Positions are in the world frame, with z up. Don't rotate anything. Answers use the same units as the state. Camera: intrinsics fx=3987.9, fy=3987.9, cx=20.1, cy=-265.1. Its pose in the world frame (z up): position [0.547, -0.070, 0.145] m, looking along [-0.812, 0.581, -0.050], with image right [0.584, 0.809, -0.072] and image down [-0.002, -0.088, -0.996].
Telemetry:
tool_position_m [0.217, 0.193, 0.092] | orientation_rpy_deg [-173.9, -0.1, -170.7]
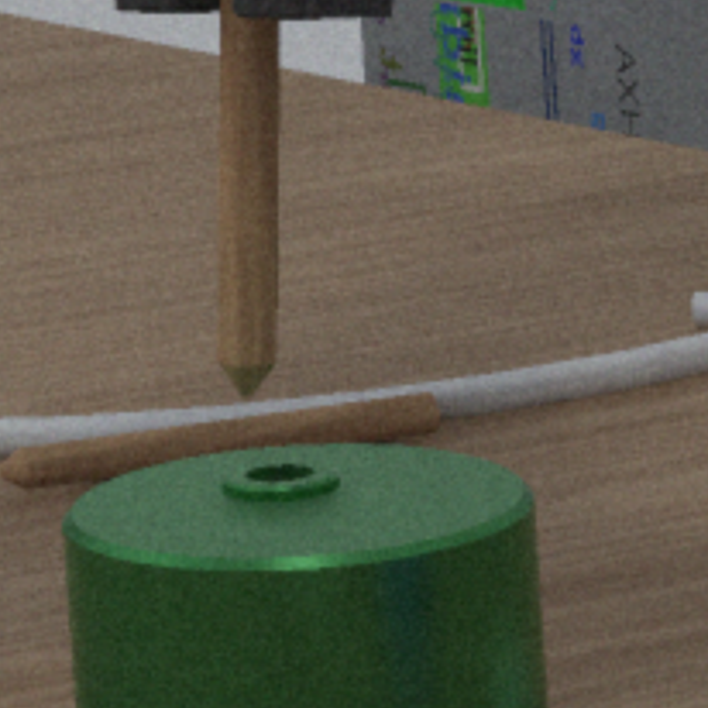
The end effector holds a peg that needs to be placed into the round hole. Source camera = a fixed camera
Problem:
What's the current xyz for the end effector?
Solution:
[0.217, 0.193, 0.092]
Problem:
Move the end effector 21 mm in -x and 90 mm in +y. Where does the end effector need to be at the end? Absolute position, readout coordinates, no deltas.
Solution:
[0.196, 0.283, 0.092]
